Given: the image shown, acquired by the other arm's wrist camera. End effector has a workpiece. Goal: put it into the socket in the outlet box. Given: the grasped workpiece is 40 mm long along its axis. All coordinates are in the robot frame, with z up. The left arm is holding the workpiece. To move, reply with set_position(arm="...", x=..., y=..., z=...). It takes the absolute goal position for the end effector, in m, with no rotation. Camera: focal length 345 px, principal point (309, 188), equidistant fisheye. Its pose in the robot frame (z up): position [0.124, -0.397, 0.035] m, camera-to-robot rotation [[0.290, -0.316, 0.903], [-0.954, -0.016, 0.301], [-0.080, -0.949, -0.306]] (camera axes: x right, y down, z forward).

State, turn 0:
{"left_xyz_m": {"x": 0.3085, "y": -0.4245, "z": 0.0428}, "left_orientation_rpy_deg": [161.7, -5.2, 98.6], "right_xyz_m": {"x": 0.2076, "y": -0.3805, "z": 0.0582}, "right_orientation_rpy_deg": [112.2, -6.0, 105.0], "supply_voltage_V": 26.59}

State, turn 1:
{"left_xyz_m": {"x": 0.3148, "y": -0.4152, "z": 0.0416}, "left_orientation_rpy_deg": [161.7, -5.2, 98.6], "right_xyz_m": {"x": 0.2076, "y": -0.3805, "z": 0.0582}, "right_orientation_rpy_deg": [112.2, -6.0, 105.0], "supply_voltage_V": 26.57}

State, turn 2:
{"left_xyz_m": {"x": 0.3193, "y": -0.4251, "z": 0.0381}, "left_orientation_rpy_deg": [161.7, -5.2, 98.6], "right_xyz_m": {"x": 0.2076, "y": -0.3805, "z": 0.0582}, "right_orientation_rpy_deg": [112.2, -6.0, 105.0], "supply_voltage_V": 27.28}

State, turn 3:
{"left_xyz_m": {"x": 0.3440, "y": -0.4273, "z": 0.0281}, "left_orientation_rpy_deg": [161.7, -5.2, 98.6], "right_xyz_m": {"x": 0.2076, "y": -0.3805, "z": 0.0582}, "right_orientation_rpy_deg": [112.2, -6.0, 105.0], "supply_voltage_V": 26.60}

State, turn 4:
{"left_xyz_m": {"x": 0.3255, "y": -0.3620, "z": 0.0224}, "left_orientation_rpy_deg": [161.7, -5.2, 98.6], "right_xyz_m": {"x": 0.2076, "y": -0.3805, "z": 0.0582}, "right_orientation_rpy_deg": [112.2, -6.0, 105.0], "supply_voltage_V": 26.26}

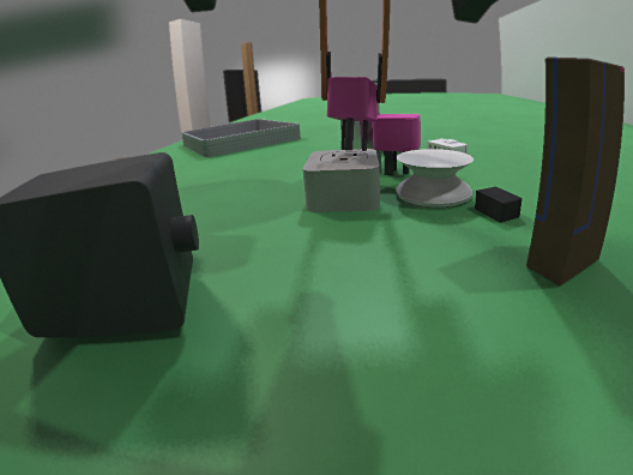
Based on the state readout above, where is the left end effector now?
{"x": 0.3255, "y": -0.3620, "z": 0.0224}
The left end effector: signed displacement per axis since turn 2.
{"x": 0.0062, "y": 0.0631, "z": -0.0157}
